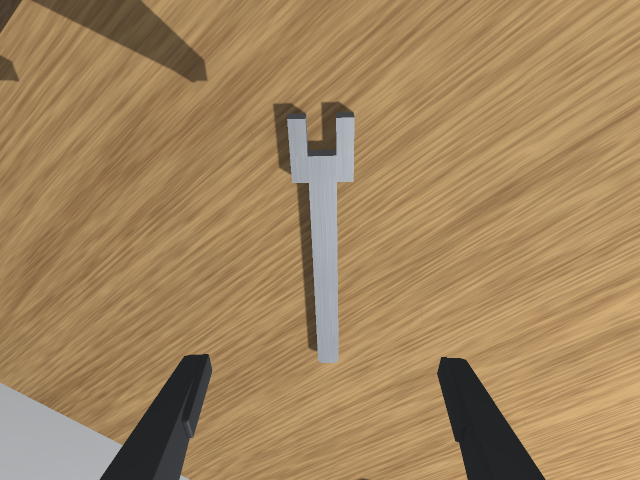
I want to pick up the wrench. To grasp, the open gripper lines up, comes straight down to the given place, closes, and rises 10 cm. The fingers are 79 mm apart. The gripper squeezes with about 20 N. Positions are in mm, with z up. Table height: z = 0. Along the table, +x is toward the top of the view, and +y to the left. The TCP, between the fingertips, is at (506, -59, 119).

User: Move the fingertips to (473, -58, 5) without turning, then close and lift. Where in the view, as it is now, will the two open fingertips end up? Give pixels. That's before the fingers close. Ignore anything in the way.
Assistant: (259, 250) and (385, 251)

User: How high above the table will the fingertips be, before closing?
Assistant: 5 mm

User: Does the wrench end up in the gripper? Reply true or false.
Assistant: true

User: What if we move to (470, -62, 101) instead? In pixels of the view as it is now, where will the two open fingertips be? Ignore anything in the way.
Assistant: (240, 384) and (422, 386)

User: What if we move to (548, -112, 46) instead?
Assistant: (356, 166) and (537, 167)

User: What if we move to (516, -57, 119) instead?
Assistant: (200, 342) and (436, 345)

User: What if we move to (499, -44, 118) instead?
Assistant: (173, 372) and (391, 374)

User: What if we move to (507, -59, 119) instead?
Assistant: (209, 360) and (437, 363)

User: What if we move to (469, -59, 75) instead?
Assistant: (244, 340) and (405, 342)

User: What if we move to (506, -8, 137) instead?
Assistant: (35, 404) and (286, 407)

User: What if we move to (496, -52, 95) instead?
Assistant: (209, 331) and (402, 333)
